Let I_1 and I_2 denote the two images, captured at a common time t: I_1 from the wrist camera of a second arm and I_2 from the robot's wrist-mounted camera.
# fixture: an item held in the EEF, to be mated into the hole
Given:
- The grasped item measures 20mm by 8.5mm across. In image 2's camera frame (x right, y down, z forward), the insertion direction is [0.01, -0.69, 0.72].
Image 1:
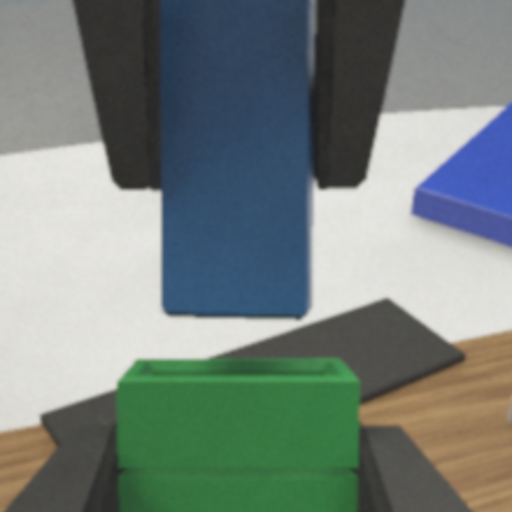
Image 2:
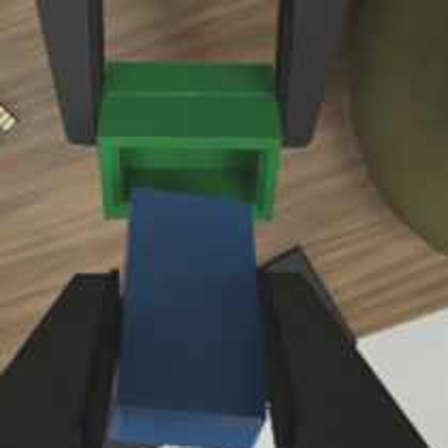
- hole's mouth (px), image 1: (238, 367)
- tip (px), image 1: (238, 315)
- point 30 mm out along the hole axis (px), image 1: (238, 152)
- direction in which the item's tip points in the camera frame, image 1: [0.00, 0.99, 0.15]
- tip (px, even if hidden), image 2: (188, 210)
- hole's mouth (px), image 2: (189, 182)
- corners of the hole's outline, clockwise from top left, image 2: (118, 153), (260, 155), (255, 209), (121, 207)
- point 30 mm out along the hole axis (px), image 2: (188, 317)
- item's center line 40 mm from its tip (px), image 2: (187, 405)
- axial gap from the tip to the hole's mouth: 7.3 mm
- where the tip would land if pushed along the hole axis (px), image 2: (188, 180)
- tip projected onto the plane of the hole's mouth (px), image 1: (238, 368)
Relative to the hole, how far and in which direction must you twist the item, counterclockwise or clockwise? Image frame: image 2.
Twist it 10° counterclockwise.
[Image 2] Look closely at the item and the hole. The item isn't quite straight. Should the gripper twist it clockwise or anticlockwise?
anticlockwise
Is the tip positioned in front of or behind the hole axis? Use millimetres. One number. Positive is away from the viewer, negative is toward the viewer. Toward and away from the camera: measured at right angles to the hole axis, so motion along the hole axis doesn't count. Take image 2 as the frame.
-0.3
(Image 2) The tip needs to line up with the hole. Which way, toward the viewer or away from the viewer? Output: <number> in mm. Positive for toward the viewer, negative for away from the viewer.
-0.3
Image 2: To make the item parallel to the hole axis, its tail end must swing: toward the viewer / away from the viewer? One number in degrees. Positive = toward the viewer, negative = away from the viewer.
-3
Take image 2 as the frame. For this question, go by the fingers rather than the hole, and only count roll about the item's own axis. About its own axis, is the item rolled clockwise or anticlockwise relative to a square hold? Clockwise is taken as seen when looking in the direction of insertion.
clockwise
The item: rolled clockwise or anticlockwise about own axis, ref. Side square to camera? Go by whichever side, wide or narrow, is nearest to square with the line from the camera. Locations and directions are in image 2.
clockwise
